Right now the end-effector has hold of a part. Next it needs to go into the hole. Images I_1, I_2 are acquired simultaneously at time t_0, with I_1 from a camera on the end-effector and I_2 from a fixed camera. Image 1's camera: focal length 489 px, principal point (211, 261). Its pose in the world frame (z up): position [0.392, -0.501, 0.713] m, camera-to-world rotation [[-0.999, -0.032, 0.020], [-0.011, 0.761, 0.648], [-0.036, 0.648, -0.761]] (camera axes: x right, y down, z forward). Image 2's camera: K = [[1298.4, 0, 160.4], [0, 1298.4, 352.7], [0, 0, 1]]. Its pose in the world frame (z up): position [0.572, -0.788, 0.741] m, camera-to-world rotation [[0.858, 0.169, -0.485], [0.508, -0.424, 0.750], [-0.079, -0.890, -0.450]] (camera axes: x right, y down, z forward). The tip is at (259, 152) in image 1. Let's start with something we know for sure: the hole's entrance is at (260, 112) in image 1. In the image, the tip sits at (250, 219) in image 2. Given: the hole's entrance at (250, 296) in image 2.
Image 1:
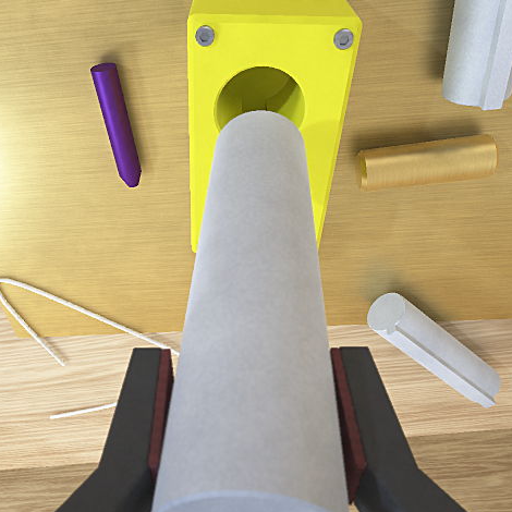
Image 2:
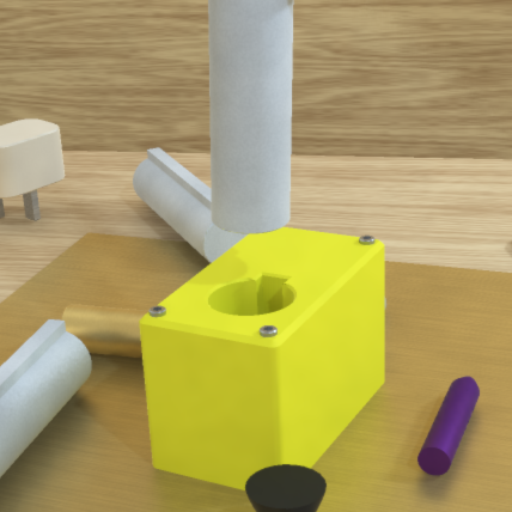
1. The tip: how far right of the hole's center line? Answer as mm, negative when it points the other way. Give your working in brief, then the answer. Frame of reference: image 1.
Tip at (259, 152), hole at (260, 112)
Gap along the axis ≈ 28.0 mm
Pushed straight in, it lands at (256, 112)
Its miss has a component of 4.2 px left
Scale that way ≈ 3.04 px/mm
Offset = 4.2 / 3.04 = 1.4 mm
=> -1.4
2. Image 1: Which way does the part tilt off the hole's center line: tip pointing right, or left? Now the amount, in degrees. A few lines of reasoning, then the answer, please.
Tip at (259, 152)
50 mm back along its center line: (256, 267)
If it were straight, that would be at (268, 267)
The difference has a component of 12.4 px left
At about 4.79 px/mm, that's 12.4 / 4.79 = 2.6 mm
Its tail end leans asin(2.6 / 50) = 3° that way, so its tip points right
=> right, 3°
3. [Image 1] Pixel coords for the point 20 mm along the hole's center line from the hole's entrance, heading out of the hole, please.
(263, 140)
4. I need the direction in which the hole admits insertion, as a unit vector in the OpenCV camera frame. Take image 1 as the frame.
[0.04, -0.65, 0.76]
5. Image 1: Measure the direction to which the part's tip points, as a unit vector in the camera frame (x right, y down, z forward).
[0.09, -0.65, 0.75]
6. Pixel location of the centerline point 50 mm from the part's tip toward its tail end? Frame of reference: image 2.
(250, 69)
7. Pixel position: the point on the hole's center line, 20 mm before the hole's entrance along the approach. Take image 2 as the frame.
(247, 241)
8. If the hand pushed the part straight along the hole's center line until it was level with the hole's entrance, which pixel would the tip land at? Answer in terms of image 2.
(254, 296)
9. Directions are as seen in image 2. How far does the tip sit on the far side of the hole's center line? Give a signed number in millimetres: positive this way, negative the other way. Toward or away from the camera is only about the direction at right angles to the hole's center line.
-0.7
